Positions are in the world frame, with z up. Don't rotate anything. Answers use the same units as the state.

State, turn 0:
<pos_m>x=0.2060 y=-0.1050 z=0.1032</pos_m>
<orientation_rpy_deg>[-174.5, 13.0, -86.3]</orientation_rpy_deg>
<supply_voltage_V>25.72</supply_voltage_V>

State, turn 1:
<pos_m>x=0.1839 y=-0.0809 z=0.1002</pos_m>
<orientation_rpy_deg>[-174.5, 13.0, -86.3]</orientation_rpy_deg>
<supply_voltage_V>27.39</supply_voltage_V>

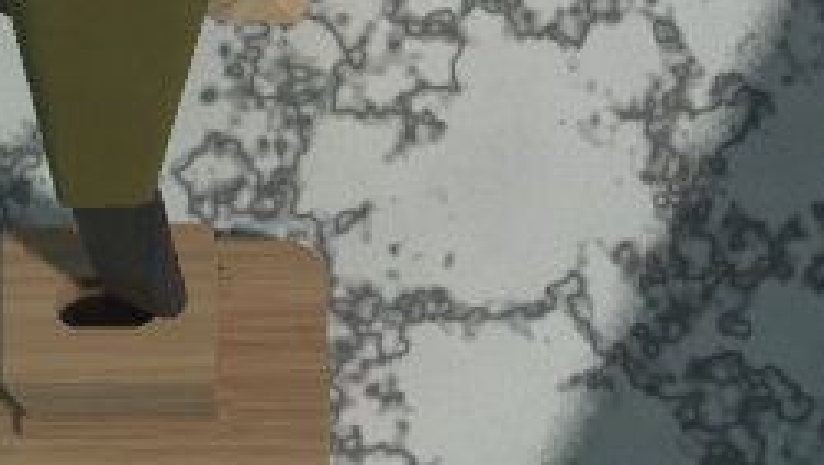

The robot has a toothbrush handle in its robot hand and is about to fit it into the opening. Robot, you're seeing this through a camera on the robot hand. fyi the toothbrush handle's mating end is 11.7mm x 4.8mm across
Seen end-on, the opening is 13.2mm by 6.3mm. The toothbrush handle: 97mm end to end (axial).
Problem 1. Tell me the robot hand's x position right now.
0.1839

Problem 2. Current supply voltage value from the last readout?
27.39 V
